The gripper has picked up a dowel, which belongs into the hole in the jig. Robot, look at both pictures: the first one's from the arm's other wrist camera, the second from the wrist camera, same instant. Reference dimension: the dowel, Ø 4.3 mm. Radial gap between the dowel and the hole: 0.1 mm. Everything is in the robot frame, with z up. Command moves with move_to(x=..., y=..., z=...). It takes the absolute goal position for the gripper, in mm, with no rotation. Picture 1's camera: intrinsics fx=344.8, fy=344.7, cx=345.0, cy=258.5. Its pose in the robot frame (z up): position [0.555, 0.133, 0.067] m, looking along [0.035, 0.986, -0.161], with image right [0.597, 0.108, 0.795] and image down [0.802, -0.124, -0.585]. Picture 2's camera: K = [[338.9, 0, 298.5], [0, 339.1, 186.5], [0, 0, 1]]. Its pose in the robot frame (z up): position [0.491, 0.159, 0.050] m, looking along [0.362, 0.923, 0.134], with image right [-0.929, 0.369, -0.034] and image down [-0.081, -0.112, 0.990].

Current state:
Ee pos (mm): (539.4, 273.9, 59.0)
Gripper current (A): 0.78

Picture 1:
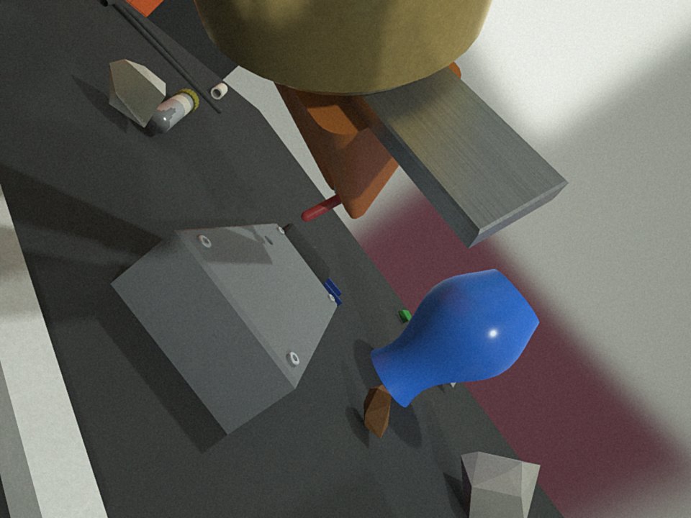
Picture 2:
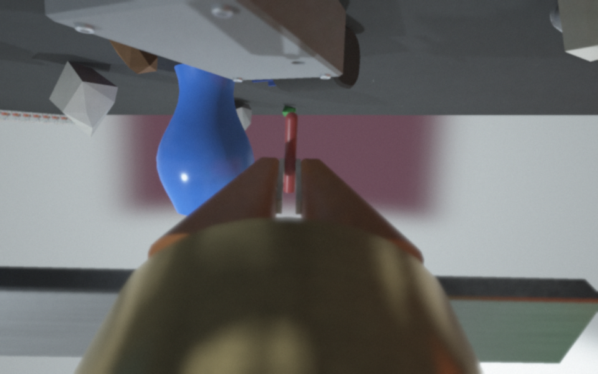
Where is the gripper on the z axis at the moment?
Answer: 59.0
